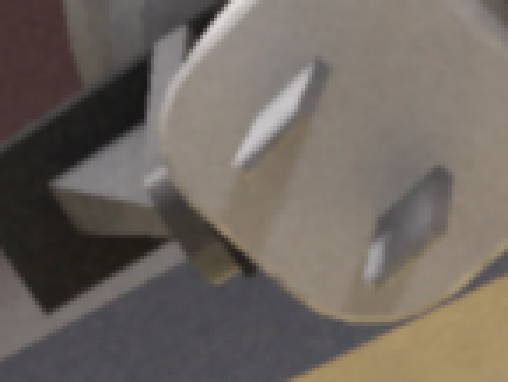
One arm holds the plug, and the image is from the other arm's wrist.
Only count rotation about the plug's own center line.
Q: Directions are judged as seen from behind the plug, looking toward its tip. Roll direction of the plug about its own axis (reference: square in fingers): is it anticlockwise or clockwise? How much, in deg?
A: 14.0° clockwise

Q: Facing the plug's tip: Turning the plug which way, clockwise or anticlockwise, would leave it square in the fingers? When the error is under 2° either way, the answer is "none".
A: Clockwise

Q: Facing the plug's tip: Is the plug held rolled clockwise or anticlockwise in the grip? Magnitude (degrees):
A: 14.0° anticlockwise
